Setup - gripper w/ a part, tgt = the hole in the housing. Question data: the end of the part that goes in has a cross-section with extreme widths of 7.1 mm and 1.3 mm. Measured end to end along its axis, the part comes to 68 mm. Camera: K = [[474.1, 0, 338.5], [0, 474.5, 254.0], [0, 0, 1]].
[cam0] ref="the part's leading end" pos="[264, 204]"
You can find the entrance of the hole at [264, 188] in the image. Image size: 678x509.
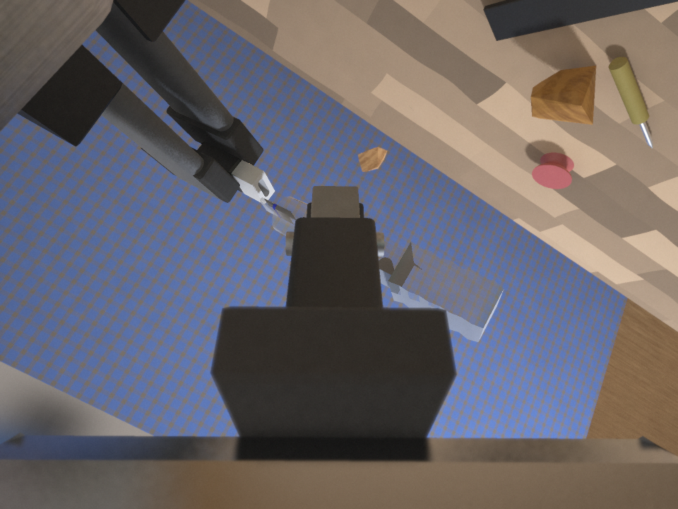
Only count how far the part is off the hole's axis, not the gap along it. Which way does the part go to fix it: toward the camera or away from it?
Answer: Away from the camera, 1.6 mm.
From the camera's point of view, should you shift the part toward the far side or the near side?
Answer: The far side
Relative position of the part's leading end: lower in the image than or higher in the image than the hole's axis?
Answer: Lower
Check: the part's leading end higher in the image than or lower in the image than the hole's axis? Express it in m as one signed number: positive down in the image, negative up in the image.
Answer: 0.0040
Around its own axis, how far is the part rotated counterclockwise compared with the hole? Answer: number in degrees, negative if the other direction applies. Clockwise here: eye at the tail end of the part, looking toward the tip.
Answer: 3
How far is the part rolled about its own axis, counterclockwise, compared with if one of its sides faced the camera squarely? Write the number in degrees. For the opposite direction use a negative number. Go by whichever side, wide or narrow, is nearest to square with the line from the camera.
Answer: -15
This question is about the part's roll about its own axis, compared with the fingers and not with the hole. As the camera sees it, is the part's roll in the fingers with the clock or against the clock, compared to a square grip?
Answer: against the clock
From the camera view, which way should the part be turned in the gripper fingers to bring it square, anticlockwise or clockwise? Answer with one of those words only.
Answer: clockwise
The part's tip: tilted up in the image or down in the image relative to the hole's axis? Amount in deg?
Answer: 2° down
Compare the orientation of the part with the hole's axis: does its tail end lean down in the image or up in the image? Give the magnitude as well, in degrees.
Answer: 2° up
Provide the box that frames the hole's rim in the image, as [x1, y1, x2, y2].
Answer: [258, 178, 269, 196]
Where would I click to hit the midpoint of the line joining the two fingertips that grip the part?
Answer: [335, 236]
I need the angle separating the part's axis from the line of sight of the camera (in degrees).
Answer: 59
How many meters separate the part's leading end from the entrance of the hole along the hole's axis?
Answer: 0.0037 m
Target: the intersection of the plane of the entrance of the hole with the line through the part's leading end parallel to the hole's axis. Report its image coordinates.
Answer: [254, 198]
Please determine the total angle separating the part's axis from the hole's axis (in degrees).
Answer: 2
